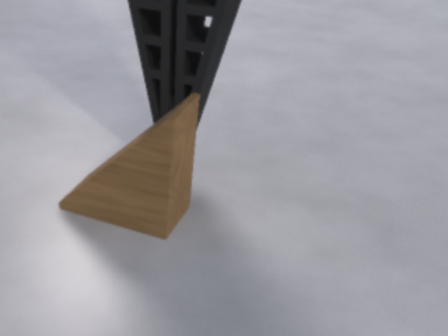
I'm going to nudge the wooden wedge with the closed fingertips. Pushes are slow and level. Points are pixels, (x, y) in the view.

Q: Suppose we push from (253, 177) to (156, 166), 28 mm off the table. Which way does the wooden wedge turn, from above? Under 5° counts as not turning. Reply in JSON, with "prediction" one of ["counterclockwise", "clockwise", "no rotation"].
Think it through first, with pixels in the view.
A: In the view, it goes mostly left.
The center of mass is at (141, 175). Projected to the push's height, it's at (142, 145).
The push's line passes below the center of mass.
Pushing left, below the center of mass, turns it clockwise.
Answer: {"prediction": "clockwise"}
